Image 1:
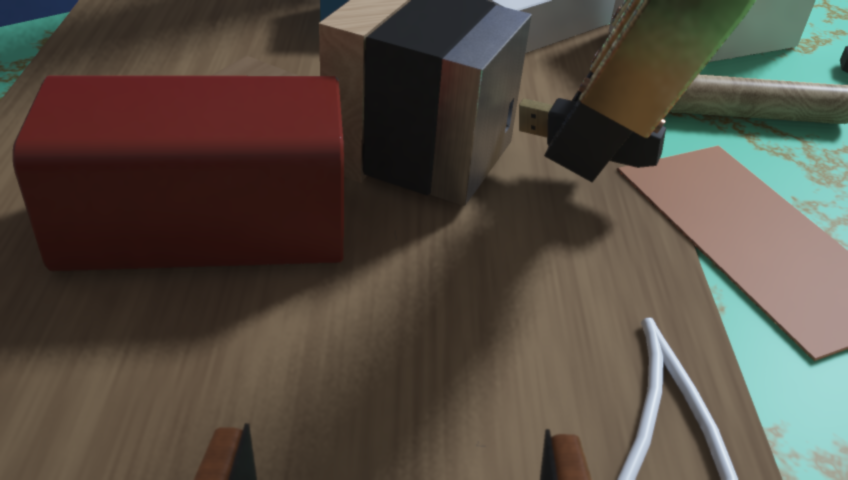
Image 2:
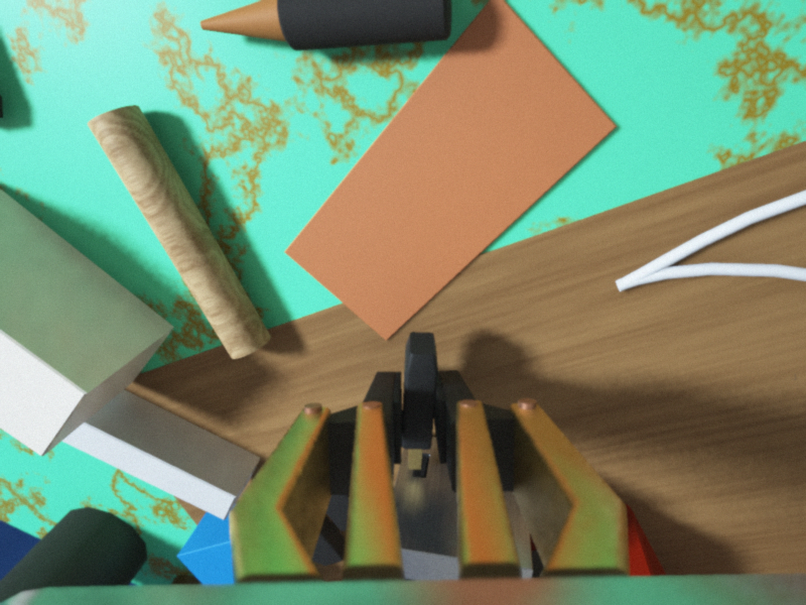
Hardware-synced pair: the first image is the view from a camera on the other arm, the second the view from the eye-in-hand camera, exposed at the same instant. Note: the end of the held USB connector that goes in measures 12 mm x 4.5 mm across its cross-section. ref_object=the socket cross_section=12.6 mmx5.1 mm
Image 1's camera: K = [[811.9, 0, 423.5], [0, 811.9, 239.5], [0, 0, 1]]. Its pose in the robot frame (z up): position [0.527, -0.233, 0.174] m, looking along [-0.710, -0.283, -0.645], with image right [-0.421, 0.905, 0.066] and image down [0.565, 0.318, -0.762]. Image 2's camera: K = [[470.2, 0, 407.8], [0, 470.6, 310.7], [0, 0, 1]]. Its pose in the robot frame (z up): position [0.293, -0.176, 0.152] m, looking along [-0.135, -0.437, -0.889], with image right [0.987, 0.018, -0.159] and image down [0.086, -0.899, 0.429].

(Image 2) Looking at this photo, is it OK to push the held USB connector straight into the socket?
Not yet. Swing the held USB connector's back end 5° to the far side, pivoting on its tip. Roll it 9° clockwise, as seen from its back end. Shift the held USB connector 2.7 mm right. Then guide it straight in.
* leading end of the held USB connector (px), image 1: [520, 114]
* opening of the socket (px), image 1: [509, 115]
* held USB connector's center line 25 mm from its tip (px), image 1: [587, 130]
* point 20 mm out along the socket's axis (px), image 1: [562, 130]
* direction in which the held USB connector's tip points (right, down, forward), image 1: [-0.89, -0.27, 0.37]
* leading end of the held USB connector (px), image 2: [414, 456]
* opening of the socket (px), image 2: [421, 464]
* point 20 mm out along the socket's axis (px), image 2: [423, 421]
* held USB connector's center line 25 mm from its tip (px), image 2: [418, 405]
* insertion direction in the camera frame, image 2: [-0.02, 0.90, 0.44]
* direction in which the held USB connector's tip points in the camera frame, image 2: [-0.04, 0.85, 0.52]
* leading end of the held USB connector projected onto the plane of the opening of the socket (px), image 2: [414, 463]
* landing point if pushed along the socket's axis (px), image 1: [512, 112]
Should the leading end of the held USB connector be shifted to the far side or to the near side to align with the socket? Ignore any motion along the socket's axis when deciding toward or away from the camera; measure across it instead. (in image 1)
near side
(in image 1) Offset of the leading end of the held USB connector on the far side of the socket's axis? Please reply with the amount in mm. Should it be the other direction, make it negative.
2.4
